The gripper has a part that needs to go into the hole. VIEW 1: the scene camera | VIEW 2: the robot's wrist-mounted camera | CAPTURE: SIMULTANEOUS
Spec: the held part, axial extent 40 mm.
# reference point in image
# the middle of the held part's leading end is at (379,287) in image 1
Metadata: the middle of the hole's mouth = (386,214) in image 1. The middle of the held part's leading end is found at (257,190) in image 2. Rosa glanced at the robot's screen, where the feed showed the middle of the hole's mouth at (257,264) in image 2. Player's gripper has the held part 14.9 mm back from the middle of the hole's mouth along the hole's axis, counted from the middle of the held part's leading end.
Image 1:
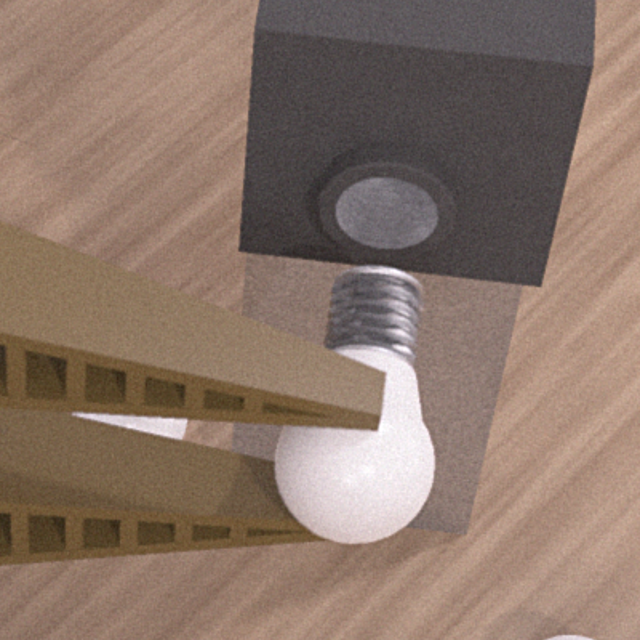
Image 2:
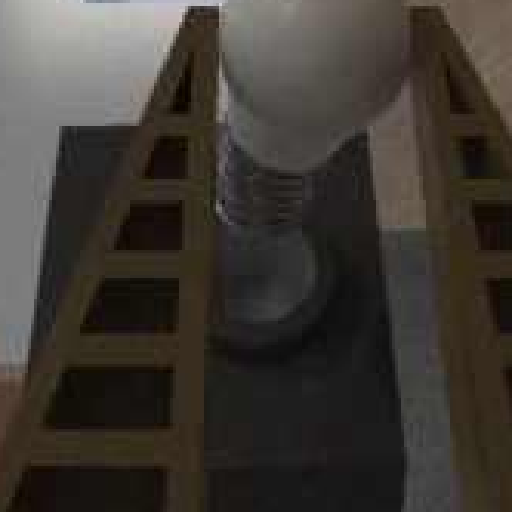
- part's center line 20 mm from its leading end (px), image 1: (362,409)
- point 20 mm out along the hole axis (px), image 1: (375,313)
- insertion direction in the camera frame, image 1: [0.15, -0.79, 0.59]
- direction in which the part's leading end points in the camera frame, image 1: [0.17, -0.90, 0.39]
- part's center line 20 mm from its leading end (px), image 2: (296,86)
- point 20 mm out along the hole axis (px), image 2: (257,164)
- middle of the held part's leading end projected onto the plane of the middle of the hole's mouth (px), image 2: (257,263)
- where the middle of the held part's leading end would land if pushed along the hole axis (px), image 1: (387,213)
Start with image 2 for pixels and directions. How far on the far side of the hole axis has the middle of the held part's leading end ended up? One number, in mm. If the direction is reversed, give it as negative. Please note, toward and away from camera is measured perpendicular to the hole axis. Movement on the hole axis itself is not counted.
0.1
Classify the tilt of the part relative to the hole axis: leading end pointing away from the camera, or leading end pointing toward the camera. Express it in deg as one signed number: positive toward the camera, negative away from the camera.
-1
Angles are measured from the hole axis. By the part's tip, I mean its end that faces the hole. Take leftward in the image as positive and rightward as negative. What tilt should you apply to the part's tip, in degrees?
-13°
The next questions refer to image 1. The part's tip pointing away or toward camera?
toward
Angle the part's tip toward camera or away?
away
